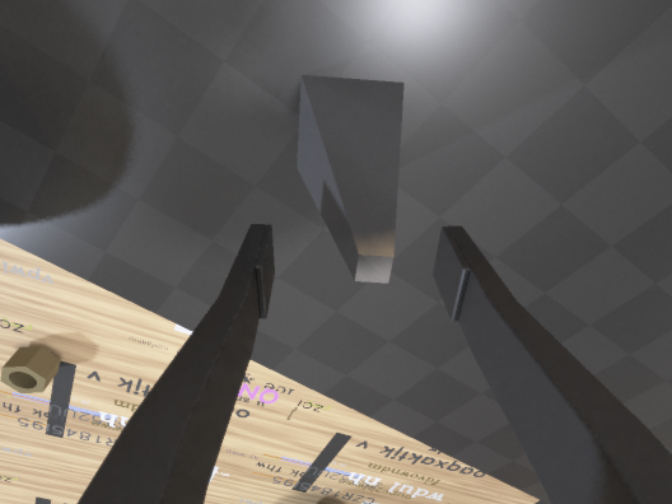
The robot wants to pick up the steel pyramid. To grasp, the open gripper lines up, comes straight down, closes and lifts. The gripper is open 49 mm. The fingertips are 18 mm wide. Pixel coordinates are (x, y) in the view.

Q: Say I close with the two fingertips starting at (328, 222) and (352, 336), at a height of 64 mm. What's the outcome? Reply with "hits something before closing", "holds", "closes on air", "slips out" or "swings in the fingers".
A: hits something before closing
